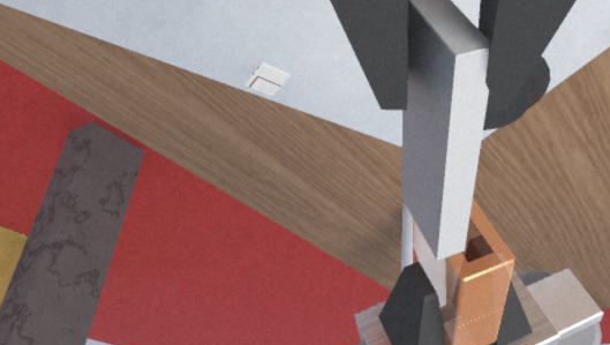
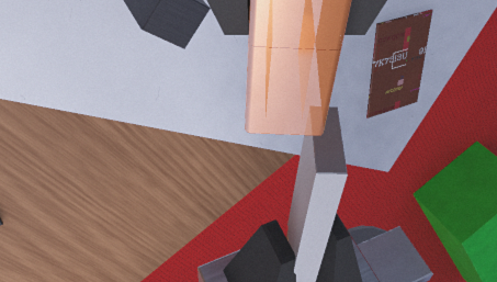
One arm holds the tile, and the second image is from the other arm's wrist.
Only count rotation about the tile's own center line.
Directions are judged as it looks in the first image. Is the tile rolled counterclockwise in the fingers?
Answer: Yes
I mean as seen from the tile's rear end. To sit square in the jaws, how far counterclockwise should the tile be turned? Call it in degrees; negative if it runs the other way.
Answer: -25
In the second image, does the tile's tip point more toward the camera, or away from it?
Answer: Toward
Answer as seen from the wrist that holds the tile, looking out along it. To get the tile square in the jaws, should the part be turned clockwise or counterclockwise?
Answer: Clockwise
